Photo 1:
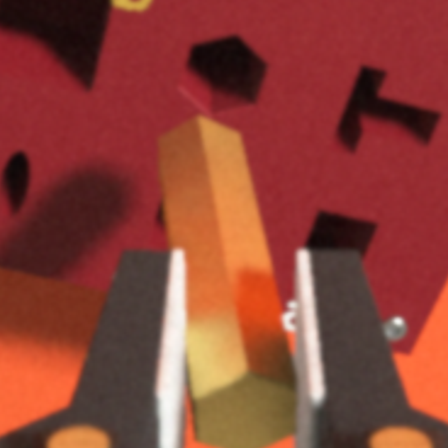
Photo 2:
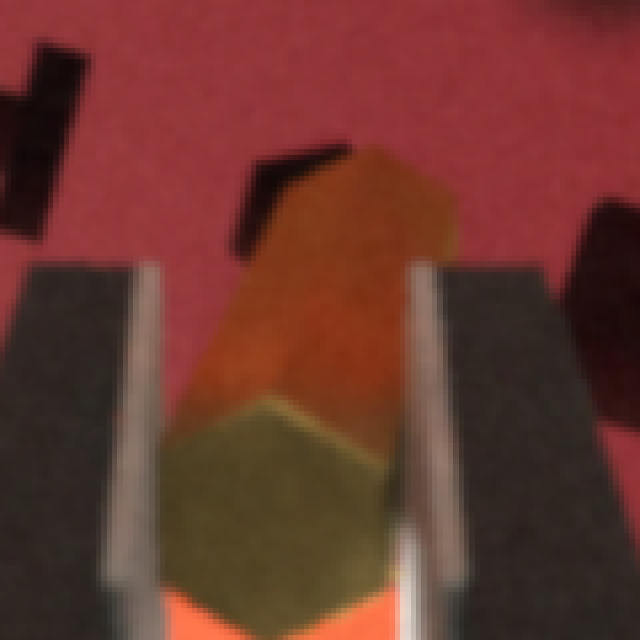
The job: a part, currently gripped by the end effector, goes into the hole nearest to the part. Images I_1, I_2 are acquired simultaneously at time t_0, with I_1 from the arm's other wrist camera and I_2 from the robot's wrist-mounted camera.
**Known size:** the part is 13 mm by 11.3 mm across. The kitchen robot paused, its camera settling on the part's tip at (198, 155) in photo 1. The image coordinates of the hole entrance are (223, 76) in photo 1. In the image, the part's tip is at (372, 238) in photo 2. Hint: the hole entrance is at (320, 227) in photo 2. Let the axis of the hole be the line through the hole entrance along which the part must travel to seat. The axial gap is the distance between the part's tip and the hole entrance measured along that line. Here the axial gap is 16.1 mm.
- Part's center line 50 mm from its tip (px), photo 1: (243, 399)
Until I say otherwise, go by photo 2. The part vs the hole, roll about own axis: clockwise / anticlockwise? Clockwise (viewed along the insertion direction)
Anticlockwise
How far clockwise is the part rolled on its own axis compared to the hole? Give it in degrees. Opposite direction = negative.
-16.5
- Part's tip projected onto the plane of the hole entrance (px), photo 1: (198, 101)
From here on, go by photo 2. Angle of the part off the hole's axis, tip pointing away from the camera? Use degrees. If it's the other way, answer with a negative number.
+1.5
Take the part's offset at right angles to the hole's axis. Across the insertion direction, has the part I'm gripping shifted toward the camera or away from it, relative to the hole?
It has shifted toward the camera.
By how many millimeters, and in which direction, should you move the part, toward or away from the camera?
4.1 mm away from the camera
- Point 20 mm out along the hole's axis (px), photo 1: (226, 143)
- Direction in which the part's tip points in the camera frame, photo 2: [0.13, -0.34, 0.93]
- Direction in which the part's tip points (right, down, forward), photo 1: [-0.12, -0.65, 0.75]
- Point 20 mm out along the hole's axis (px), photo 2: (313, 314)
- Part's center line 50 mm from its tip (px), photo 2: (275, 507)
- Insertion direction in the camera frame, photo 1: [-0.03, -0.63, 0.78]
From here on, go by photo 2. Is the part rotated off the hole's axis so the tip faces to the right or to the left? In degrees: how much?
Right, 5.2°
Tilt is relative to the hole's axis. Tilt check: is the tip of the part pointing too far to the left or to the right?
right
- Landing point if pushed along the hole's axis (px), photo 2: (373, 173)
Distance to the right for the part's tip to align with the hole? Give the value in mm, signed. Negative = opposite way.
-3.6
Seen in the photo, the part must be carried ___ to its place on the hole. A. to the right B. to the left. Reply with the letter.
B
